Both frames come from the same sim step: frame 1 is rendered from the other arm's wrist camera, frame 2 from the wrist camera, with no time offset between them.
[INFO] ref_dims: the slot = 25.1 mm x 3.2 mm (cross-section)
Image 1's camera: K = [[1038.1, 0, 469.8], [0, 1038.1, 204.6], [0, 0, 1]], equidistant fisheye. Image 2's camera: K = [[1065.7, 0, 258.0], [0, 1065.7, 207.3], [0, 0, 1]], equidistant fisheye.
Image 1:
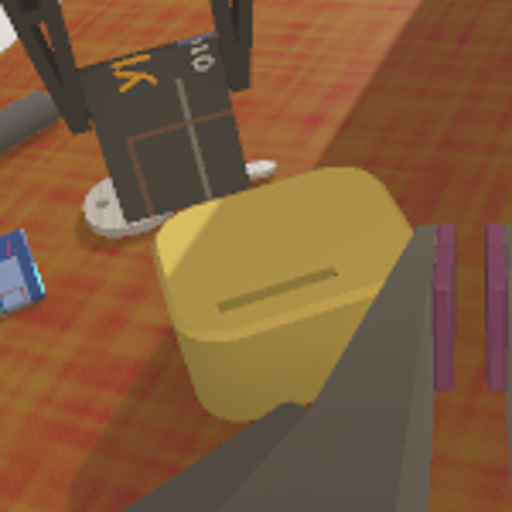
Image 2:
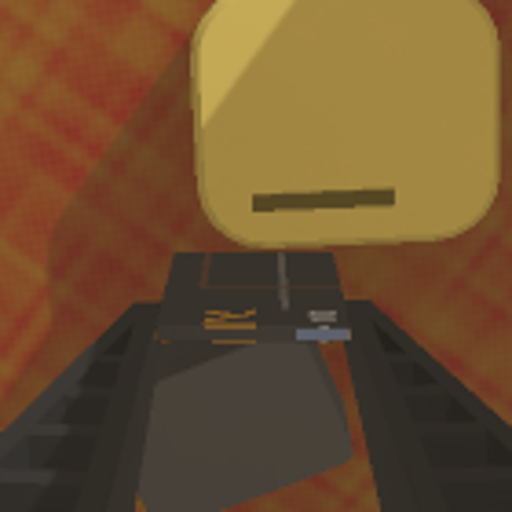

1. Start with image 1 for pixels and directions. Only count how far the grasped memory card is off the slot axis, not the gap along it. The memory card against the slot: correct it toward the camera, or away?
away
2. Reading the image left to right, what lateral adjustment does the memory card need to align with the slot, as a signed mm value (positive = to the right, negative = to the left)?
+12.6 mm
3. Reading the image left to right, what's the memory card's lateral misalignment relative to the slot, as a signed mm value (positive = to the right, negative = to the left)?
-12.6 mm
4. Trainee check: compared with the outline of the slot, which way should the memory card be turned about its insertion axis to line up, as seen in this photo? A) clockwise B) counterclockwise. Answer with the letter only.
B
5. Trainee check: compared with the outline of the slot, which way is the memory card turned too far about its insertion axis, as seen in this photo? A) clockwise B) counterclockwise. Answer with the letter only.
A
